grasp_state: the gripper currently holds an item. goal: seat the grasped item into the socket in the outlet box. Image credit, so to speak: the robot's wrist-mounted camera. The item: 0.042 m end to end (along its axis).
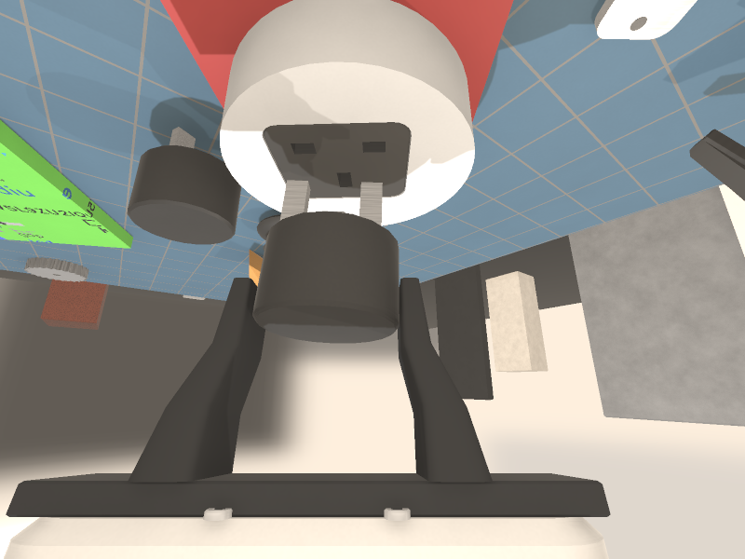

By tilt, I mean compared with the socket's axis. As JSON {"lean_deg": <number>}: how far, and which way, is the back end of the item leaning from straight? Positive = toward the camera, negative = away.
{"lean_deg": 6}
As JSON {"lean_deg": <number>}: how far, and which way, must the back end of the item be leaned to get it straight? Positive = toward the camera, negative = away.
{"lean_deg": -6}
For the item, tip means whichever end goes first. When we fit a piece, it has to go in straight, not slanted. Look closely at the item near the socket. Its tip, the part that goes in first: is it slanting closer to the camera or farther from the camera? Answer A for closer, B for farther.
B
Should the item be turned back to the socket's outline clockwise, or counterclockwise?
counterclockwise
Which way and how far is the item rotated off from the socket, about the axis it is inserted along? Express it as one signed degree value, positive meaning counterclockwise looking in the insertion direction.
-2°
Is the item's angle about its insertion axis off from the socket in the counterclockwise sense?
No.
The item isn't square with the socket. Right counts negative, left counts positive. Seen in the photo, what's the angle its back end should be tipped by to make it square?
-3°
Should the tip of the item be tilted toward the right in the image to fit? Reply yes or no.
no
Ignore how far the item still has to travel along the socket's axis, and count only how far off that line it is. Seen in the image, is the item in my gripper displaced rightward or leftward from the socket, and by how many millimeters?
Leftward, 0.9 mm
